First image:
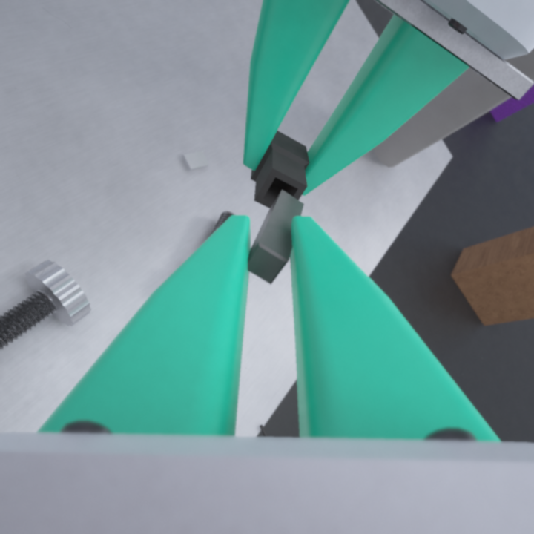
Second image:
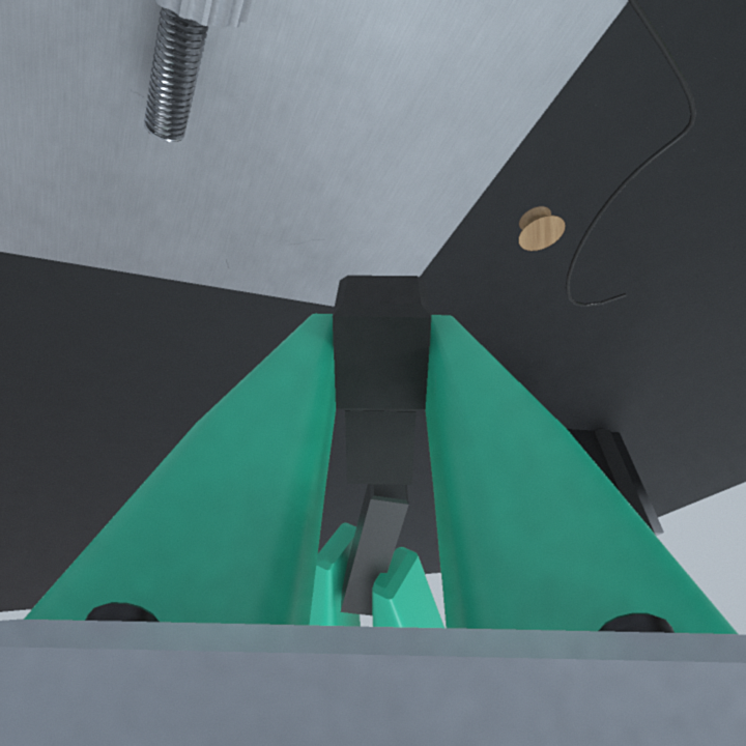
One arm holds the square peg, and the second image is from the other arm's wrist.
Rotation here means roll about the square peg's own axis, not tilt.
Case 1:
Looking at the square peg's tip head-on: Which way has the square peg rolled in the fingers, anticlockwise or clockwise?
anticlockwise
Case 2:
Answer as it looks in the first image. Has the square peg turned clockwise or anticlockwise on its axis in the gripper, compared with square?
clockwise
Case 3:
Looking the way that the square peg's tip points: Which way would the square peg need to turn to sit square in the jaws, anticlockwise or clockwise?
anticlockwise
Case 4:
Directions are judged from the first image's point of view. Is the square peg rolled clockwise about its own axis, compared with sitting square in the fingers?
yes
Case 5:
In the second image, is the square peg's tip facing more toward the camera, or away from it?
toward
